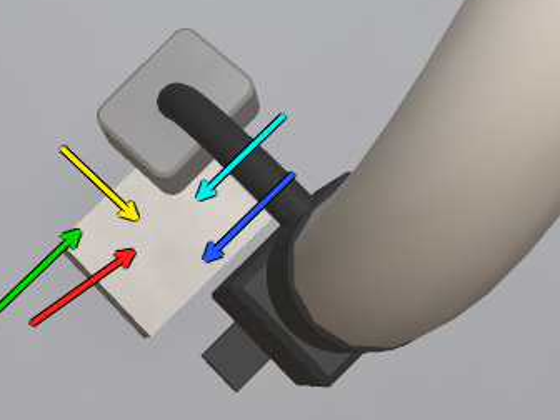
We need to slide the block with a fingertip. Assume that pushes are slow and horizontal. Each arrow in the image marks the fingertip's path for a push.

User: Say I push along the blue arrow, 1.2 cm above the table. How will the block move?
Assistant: It slides, and turns clockwise by about 25° (seen from above).
